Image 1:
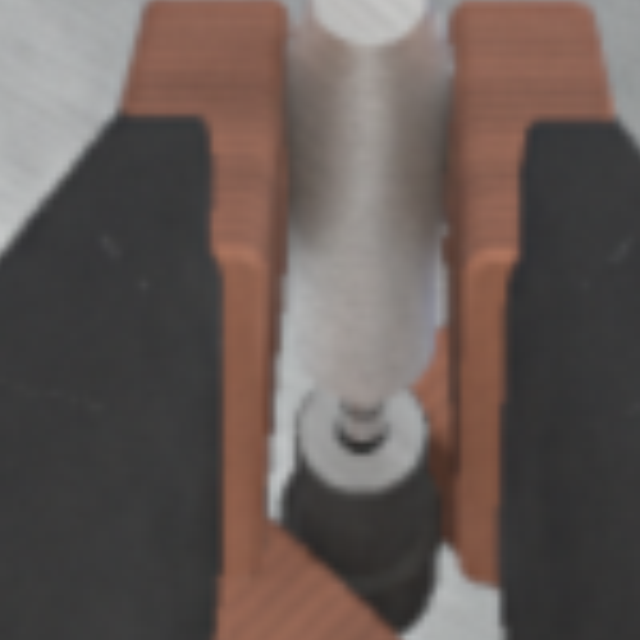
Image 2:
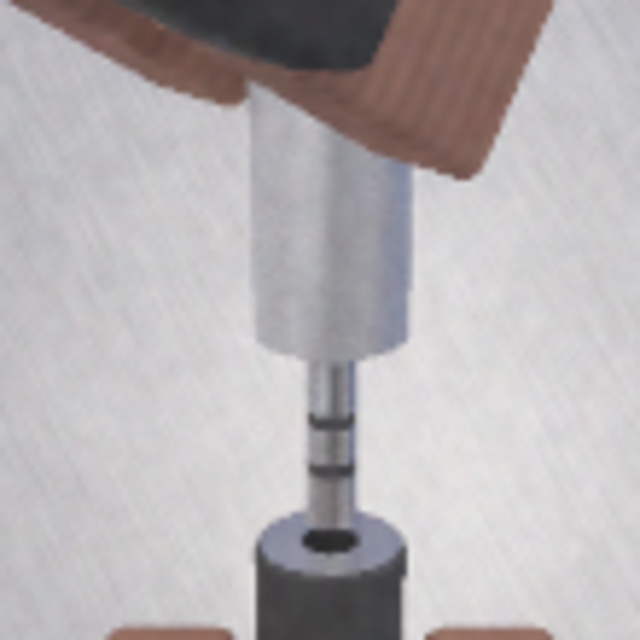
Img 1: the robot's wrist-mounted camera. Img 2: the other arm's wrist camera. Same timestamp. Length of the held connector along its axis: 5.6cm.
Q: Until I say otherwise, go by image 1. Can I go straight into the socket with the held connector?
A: Yes. It's lined up and straight, so push it straight in.
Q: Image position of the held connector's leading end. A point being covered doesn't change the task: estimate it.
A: x=362, y=421
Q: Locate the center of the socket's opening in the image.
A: x=361, y=429
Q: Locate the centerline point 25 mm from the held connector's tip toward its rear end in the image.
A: x=365, y=257
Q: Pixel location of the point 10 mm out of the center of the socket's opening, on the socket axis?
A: x=363, y=369
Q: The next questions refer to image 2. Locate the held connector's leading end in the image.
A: x=331, y=525
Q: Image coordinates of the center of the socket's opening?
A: x=330, y=540
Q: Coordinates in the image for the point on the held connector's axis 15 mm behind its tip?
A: x=331, y=316
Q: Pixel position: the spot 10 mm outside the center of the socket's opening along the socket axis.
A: x=330, y=404
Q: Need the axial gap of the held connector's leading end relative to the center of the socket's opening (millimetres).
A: 1.1
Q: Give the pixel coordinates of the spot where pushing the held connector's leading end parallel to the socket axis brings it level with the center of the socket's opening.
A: x=331, y=540
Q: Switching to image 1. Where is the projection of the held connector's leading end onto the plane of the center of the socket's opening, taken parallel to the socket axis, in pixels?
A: x=362, y=428
